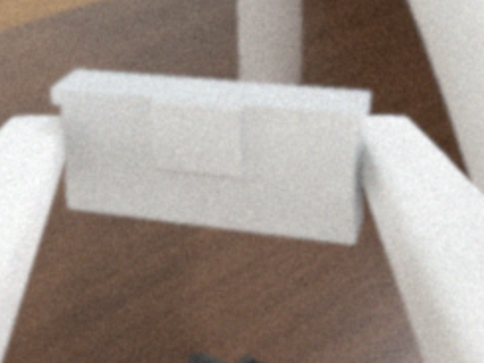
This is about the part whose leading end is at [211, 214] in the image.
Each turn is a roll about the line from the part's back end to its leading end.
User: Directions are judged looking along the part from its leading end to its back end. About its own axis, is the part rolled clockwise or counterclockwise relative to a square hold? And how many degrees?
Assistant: counterclockwise, 18°

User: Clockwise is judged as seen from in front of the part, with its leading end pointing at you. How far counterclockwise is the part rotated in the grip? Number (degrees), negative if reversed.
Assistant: 18

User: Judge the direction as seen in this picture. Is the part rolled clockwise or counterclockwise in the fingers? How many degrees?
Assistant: clockwise, 18°
